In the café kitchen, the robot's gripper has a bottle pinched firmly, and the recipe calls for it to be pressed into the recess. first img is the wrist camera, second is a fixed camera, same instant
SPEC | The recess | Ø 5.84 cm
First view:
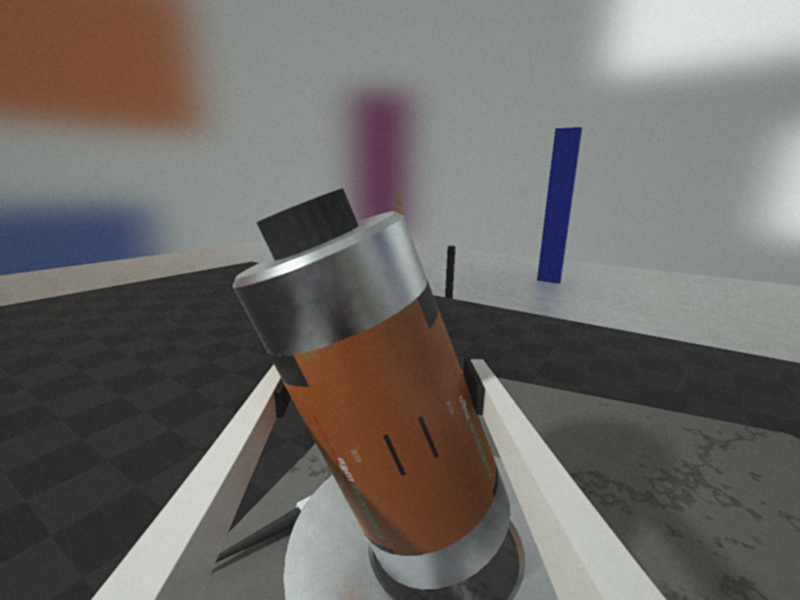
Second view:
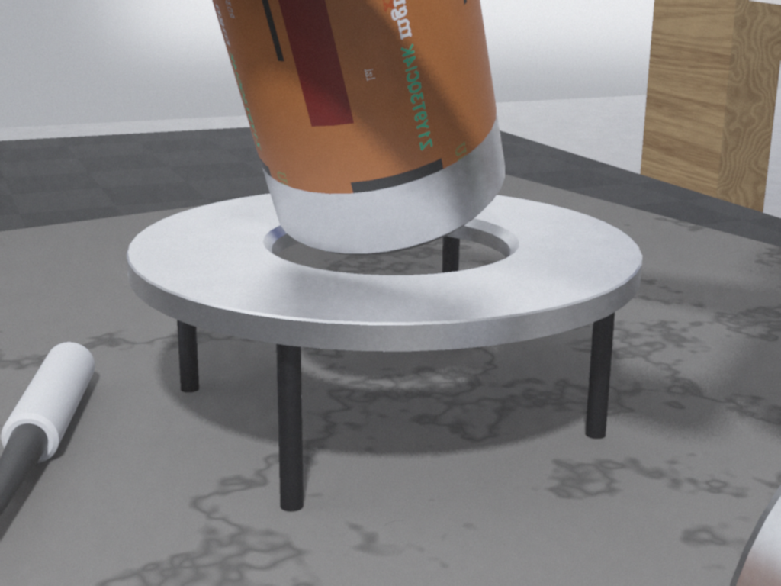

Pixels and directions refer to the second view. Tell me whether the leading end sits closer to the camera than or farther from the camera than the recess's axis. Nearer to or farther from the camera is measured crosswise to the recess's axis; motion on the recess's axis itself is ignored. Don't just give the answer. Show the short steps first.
The second view: leading end at (390, 192), recess at (391, 238)
The first view: leading end at (441, 519), recess at (444, 540)
Let g be the gap along the axis, d the offset away from the second view's camera, and s the offset to the right in the second view
s ≈ -0.2 mm
In the second view it looks 11.1 mm out along the axis: 0.97 g + 0.26 d = 11.1
In the first view it looks -1.9 mm across the axis (right is positive): 0.73 d + 0.68 s = -1.9
Solving: g = 12.1 mm, d = -2.4 mm
So: closer

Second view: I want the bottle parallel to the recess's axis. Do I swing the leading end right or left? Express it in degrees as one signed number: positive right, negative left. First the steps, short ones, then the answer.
Leading end at (390, 192)
30 mm back along its center line: (365, 78)
If it were straight, that would be at (392, 64)
The difference has a component of 26.1 px left
At about 4.41 px/mm, that's 26.1 / 4.41 = 5.9 mm
Its tail end leans asin(5.9 / 30) = 11° that way, so its leading end points right
So: -11

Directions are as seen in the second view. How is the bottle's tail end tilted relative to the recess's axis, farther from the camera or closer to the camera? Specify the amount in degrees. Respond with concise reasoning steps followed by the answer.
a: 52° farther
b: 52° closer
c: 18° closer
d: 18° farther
If it were straight, the bottle would be seen about 78° from end-on
It's seen about 60° from end-on
Its tail end leans 78 - 60 = 18° closer to the camera, so its leading end points farther from the camera
So: c
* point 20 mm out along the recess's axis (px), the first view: (447, 500)
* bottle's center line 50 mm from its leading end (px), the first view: (395, 416)
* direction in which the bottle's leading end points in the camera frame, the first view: [0.36, 0.89, 0.28]
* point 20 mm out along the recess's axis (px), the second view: (392, 157)
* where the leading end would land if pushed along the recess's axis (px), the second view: (390, 241)
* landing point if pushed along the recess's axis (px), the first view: (439, 542)
